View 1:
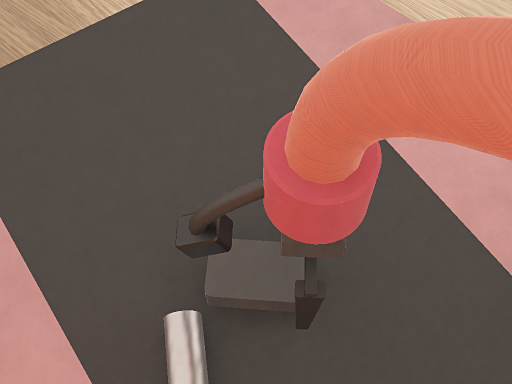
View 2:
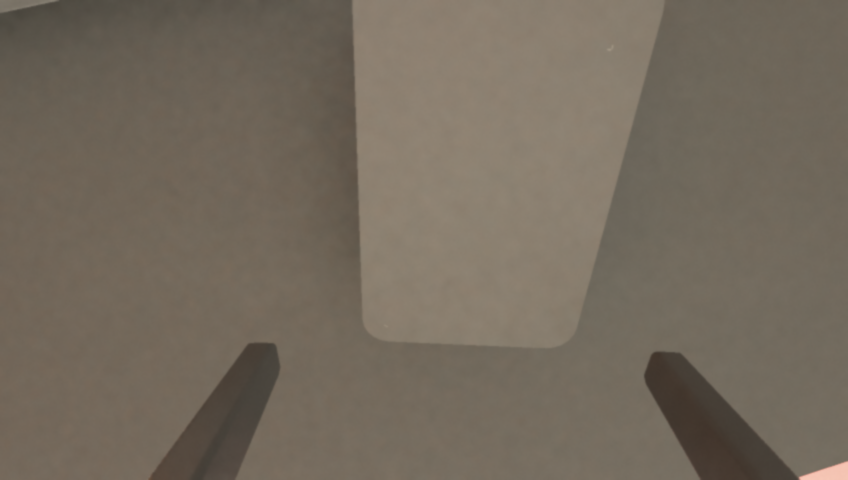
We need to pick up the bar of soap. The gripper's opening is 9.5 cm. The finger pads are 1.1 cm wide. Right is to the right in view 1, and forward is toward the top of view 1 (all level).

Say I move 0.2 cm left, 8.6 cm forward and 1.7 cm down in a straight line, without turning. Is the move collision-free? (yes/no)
no
